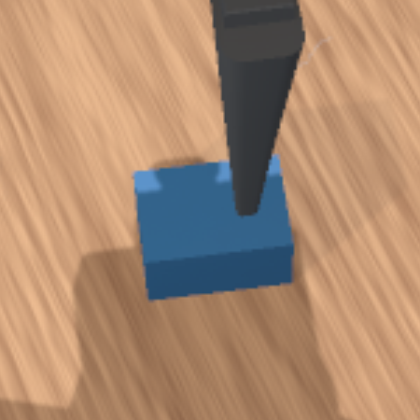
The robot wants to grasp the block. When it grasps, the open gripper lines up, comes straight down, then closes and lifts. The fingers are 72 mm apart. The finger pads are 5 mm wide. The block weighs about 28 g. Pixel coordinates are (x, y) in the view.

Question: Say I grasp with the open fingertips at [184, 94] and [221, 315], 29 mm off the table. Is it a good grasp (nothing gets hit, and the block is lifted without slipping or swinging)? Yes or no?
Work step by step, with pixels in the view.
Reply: Way in: clear.
Between the pads: nothing. They close 4 mm short of it.
Answer: No
